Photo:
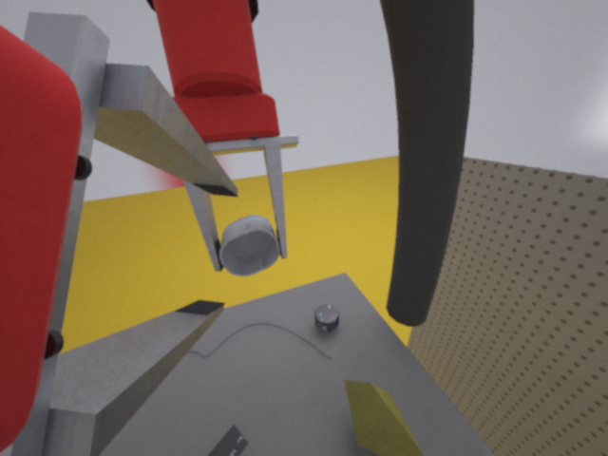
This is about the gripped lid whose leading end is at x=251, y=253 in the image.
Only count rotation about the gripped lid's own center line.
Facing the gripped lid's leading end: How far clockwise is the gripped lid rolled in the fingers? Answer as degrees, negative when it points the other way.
-14
